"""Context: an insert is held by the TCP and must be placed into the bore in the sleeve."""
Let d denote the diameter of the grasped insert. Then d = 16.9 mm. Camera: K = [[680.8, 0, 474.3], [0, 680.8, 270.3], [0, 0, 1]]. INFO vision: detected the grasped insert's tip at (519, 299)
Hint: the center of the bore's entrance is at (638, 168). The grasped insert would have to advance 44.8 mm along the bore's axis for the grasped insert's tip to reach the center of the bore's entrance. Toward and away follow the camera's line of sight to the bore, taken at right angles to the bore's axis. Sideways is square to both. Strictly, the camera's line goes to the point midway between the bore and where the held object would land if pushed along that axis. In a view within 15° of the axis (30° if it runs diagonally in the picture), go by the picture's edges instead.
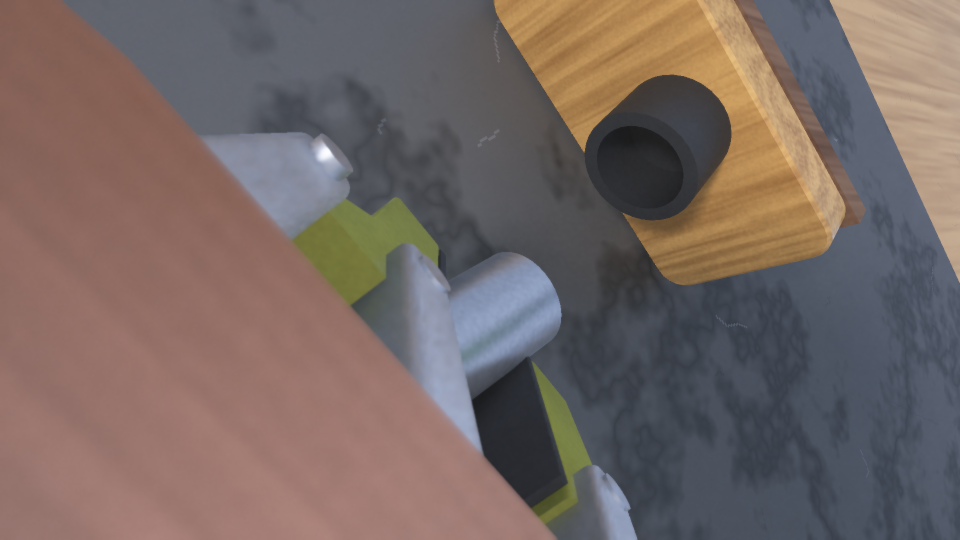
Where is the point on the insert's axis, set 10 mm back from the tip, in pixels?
(478, 325)

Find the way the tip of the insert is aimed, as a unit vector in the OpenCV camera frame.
[0.67, -0.38, 0.64]

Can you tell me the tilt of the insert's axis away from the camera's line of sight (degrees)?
48°

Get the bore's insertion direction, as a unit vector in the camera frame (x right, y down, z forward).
[0.58, -0.57, 0.58]

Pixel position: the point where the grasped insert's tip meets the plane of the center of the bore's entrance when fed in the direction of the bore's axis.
(638, 168)

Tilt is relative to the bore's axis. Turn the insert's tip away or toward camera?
toward

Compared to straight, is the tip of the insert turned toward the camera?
No

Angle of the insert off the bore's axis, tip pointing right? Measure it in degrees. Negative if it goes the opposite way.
11

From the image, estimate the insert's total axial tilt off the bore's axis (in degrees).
12°
